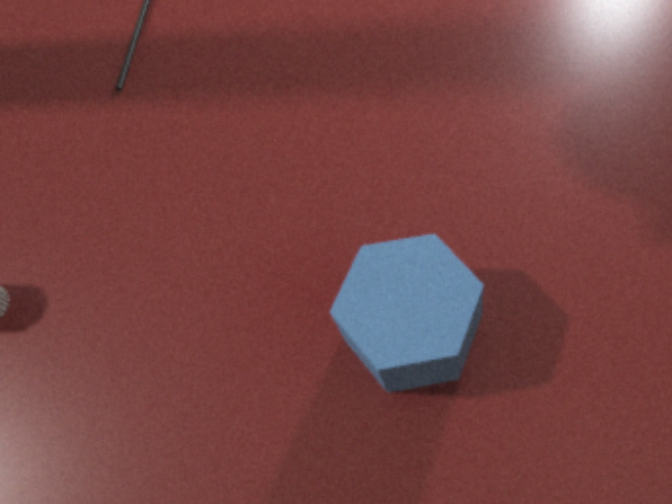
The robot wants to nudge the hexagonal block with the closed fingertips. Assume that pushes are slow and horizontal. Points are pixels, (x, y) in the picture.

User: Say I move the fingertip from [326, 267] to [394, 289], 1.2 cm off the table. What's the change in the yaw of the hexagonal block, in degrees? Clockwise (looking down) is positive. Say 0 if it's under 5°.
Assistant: 13
